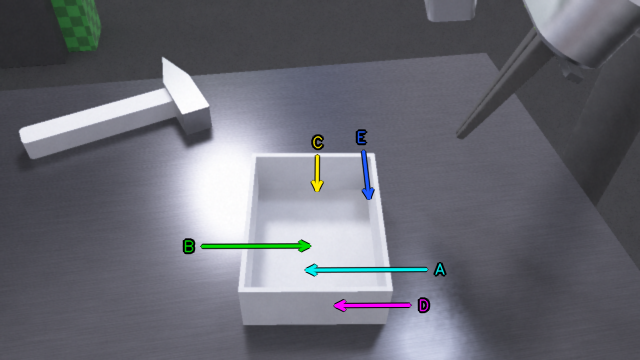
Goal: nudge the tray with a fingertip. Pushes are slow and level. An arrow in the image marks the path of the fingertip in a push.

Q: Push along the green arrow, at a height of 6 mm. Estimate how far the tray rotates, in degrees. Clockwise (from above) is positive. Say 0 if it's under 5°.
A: 0
